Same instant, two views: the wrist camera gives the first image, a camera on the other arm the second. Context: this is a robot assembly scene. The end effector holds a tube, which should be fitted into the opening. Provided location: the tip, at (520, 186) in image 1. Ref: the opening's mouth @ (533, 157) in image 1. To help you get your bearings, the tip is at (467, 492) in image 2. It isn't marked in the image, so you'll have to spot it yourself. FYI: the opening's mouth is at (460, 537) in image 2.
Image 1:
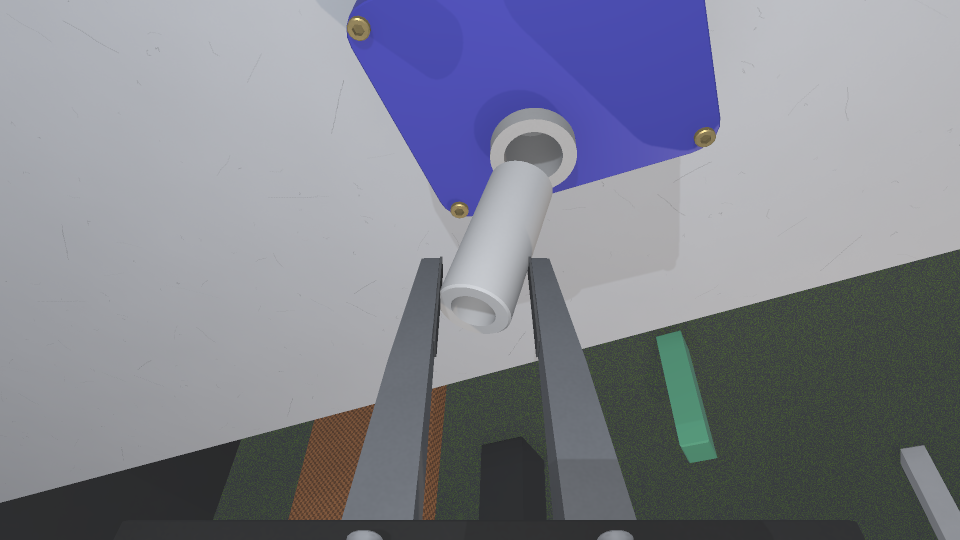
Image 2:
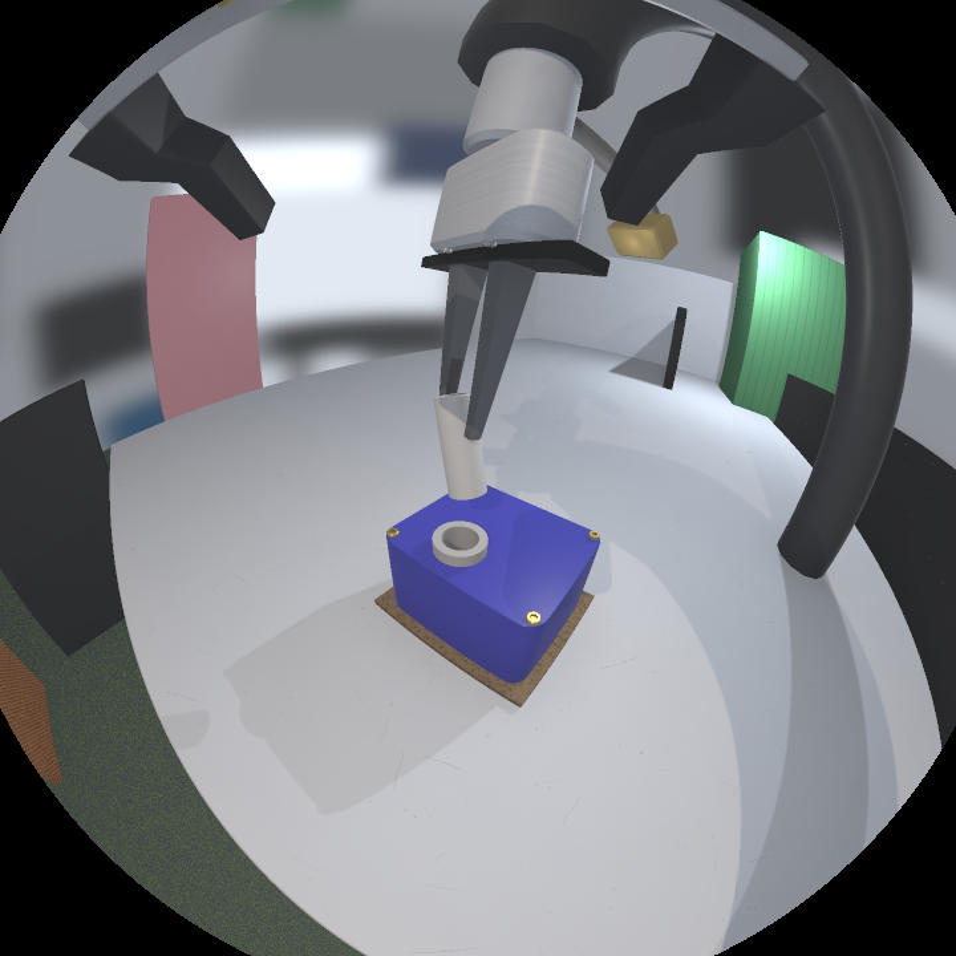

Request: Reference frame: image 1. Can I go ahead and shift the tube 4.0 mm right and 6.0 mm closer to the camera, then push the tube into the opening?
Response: Not yet. That move goes the wrong way. Swing the tube's back end 15.1° right and 2.6° closer to the camera, pivoting on its tip. Shift the tube 4.0 mm right and 6.0 mm farther from the camera. Then slide it straight in.
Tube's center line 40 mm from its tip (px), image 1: (480, 292)
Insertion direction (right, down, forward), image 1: [0.04, -0.71, 0.70]
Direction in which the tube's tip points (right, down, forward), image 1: [0.29, -0.73, 0.62]
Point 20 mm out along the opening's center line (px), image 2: (461, 504)
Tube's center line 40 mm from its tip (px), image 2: (455, 407)
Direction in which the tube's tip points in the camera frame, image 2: [0.12, 0.94, 0.30]
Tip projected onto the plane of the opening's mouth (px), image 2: (465, 529)
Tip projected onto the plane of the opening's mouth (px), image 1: (520, 142)

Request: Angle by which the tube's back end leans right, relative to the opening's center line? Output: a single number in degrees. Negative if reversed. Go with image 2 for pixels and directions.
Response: -10.7

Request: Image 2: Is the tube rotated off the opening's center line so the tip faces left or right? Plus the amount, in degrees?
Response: Right, 10.7°

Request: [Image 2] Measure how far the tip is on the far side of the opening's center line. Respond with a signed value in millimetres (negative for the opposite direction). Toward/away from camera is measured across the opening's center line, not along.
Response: 6.7

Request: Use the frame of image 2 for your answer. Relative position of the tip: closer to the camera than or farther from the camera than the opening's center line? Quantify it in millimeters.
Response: Farther, 6.7 mm
